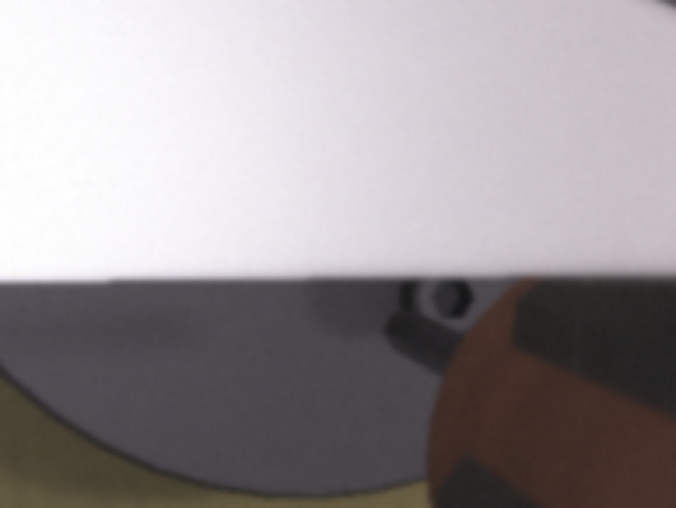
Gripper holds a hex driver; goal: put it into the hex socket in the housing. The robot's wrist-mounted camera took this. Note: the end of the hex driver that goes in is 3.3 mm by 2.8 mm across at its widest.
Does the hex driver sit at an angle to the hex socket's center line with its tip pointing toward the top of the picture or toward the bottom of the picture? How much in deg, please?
4 degrees up
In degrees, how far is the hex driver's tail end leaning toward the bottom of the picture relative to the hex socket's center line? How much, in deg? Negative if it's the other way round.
4
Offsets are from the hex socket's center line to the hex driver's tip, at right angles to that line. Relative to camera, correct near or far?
Far
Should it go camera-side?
No.
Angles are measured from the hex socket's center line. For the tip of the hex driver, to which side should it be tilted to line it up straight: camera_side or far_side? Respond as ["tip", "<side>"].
["tip", "camera_side"]
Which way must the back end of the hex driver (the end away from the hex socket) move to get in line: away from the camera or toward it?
Away from the camera
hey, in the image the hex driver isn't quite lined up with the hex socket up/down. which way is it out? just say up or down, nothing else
down
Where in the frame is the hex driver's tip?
(403, 329)
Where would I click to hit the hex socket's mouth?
(452, 297)
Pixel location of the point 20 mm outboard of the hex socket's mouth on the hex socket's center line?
(545, 305)
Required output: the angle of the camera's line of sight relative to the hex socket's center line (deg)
18
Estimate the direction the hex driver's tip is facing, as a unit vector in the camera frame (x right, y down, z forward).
[-0.38, -0.06, 0.92]
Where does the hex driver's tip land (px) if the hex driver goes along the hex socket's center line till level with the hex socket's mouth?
(390, 328)
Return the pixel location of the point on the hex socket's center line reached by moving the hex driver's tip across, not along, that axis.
(467, 298)
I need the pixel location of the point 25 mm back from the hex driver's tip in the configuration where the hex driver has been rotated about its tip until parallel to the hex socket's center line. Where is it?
(518, 347)
